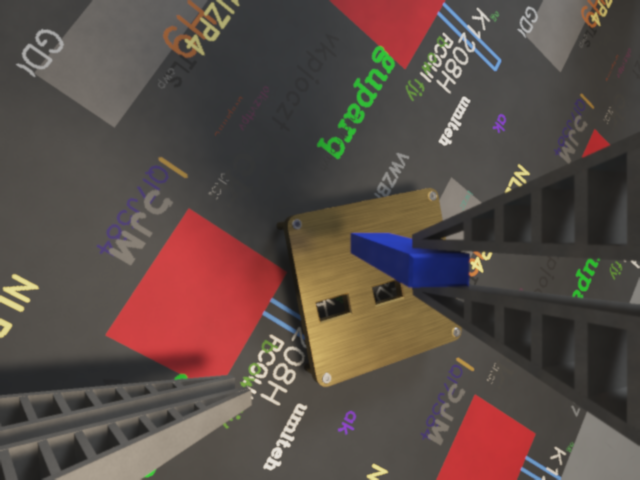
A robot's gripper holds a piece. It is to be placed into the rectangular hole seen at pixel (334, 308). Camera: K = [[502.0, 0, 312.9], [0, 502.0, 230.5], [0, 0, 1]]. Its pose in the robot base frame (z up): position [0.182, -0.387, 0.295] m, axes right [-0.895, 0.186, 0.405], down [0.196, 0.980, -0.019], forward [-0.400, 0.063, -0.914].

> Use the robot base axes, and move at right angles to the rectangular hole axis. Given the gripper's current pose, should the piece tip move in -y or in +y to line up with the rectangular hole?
+y
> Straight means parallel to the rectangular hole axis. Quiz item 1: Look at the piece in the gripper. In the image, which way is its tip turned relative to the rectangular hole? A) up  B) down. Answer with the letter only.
A
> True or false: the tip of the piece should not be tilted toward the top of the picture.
True
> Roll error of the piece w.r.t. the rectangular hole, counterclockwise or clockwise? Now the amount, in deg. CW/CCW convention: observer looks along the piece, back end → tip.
Clockwise, 11°
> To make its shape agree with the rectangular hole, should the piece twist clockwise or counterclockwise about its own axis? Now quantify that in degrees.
Counterclockwise, 11°
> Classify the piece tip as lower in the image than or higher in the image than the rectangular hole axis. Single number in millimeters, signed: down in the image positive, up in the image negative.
-38.1
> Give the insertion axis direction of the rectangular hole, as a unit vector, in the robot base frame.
[0.00, 0.00, -1.00]
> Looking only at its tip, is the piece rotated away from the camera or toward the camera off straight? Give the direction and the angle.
Away from the camera, 17°
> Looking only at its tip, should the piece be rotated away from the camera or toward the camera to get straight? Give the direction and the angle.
Toward the camera, 17°
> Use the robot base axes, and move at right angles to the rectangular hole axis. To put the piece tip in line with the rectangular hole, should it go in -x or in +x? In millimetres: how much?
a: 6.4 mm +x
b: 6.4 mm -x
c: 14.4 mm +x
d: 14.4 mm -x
a
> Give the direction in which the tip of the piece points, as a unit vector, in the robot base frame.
[-0.32, -0.02, -0.95]
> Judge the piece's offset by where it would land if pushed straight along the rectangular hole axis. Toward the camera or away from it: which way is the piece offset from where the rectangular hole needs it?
Toward
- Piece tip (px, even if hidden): (368, 242)
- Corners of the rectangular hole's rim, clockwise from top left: (316, 302), (347, 294), (350, 312), (320, 322)
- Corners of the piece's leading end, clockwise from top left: (352, 234), (385, 234), (385, 250), (352, 250)
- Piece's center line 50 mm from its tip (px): (394, 252)
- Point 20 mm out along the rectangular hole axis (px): (350, 312)
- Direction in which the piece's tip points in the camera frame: [-0.10, -0.06, 0.99]
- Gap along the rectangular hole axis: 43.6 mm
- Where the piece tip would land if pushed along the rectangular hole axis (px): (331, 242)
